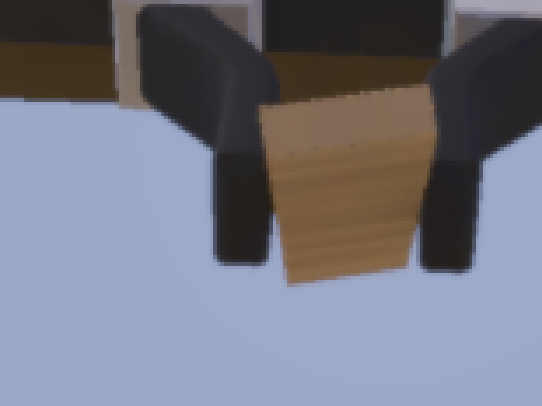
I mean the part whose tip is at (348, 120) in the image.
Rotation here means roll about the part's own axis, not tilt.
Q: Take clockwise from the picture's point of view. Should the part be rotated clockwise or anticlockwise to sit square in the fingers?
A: clockwise

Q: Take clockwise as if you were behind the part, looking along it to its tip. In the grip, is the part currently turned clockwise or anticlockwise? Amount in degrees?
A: clockwise, 11 degrees

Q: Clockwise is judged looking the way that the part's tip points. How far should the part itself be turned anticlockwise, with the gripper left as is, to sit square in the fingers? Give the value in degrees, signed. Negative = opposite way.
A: +11

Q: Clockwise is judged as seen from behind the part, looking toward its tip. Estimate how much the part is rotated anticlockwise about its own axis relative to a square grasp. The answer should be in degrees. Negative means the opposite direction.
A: -11
